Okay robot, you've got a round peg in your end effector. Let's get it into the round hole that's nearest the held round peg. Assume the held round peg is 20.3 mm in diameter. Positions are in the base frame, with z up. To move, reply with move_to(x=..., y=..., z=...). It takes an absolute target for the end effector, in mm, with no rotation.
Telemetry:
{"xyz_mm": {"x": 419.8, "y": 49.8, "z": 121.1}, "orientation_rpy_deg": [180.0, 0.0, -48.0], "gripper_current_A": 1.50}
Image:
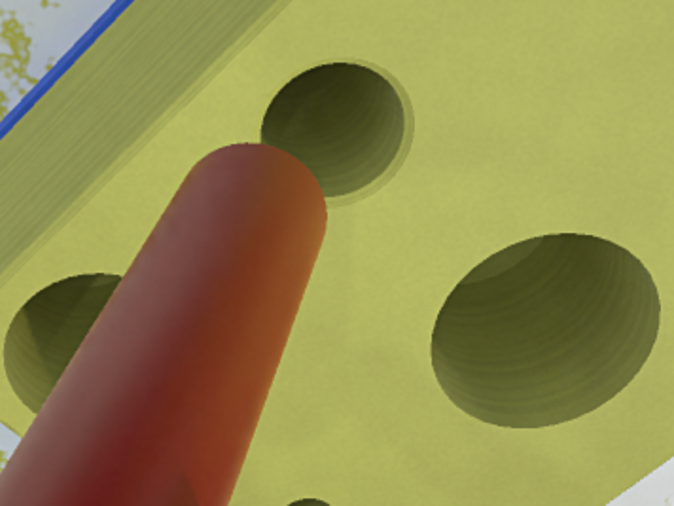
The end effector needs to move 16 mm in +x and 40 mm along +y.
move_to(x=435.8, y=89.8, z=121.1)
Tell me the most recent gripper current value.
1.50 A
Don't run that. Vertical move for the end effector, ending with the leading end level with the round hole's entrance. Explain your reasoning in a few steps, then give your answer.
Now at {"x": 419.8, "y": 49.8, "z": 121.1}
Move by {"x": 0.0, "y": 0.0, "z": -30.5}
x: 419.8 + 0.0 = 419.8
y: 49.8 + 0.0 = 49.8
z: 121.1 - 30.5 = 90.6
=> move_to(x=419.8, y=49.8, z=90.6)
